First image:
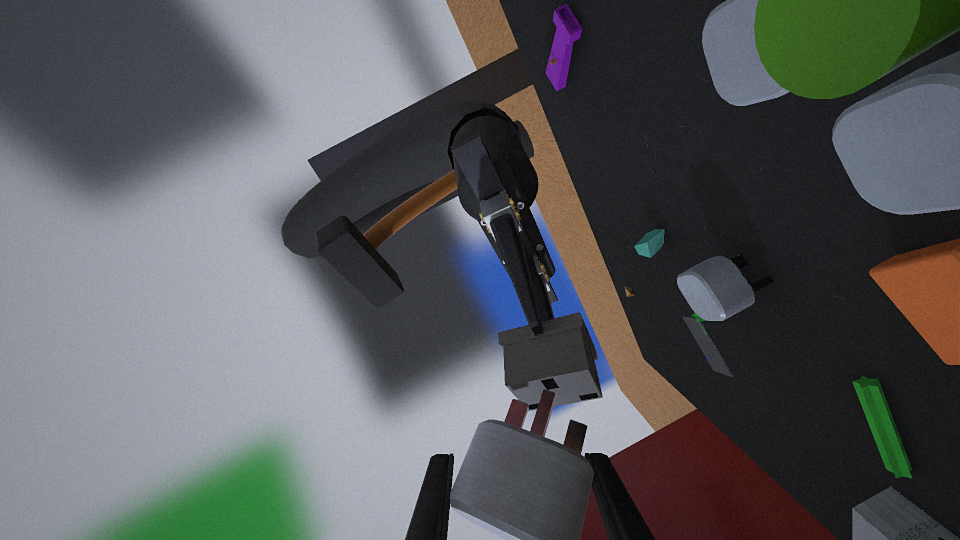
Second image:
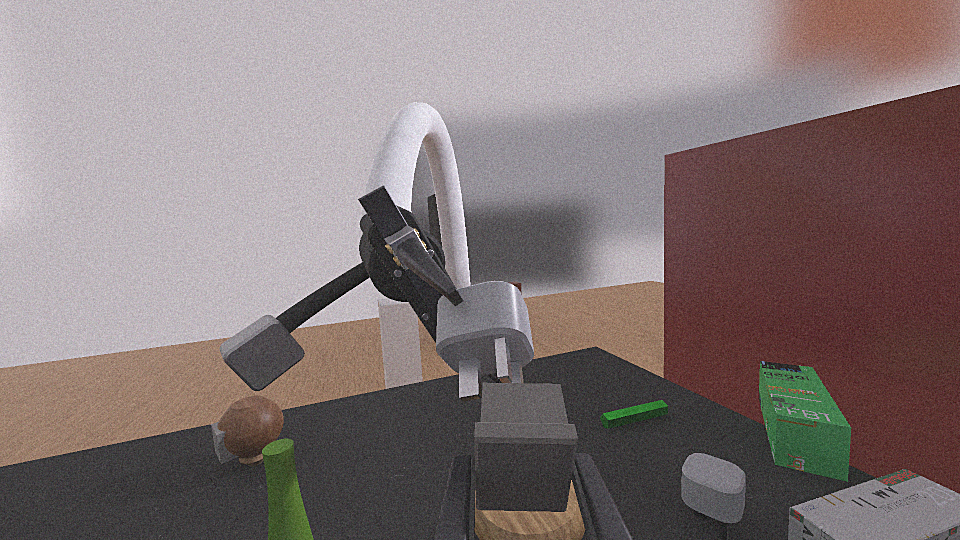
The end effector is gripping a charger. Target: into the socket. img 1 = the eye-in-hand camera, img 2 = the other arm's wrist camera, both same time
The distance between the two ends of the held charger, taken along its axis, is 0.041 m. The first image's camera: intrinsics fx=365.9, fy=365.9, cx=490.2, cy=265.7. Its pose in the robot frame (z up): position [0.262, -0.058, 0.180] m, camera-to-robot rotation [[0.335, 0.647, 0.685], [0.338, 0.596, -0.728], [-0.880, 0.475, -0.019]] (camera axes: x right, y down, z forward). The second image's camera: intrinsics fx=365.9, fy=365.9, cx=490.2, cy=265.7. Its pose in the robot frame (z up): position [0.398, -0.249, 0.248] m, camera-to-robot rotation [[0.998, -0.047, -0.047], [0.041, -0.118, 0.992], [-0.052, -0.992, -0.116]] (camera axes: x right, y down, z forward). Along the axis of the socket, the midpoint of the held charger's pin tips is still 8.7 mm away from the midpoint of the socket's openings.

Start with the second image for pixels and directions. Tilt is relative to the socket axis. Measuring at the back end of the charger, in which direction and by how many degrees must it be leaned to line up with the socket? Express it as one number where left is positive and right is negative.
-3.9°
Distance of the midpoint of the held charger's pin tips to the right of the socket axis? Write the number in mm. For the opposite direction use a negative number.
-11
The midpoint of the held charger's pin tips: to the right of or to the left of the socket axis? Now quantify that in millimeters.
11 mm left
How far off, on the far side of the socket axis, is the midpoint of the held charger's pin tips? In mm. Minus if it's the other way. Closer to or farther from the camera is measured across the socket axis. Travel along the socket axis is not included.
-1
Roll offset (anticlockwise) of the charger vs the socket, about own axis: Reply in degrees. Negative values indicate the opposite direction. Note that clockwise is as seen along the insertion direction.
-17.5
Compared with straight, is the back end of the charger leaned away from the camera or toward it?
Toward the camera
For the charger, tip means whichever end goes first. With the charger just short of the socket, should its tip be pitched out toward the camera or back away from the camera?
Out toward the camera
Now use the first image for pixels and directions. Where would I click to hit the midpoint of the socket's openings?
(555, 392)
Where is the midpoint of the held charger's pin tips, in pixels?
(549, 403)
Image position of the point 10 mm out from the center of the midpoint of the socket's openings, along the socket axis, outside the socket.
(559, 418)
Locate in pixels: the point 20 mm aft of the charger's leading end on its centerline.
(531, 461)
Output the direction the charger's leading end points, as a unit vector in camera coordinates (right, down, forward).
[0.38, -0.72, 0.58]
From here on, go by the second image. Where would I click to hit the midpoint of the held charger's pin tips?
(488, 395)
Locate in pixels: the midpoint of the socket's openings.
(519, 415)
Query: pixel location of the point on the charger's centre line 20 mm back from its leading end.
(486, 348)
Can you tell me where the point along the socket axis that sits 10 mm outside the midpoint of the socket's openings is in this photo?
(518, 394)
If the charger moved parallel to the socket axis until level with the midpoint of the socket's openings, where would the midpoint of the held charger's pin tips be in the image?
(488, 414)
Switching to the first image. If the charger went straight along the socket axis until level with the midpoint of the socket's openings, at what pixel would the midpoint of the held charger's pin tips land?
(546, 379)
